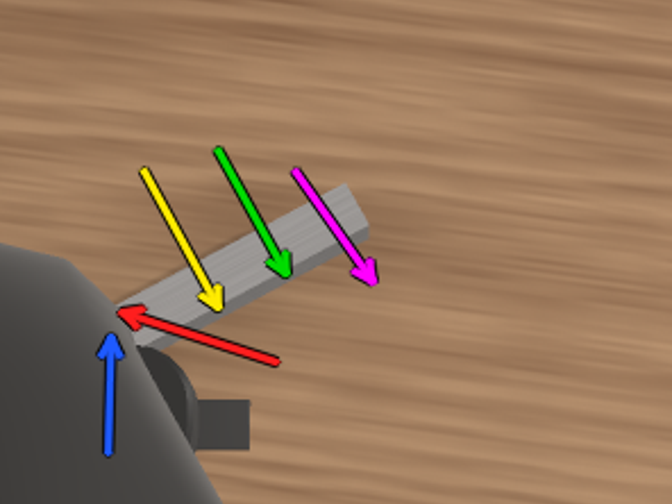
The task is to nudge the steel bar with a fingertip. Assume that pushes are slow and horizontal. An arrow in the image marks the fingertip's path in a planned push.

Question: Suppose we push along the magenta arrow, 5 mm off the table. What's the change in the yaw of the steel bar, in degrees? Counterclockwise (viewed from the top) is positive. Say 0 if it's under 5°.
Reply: -34
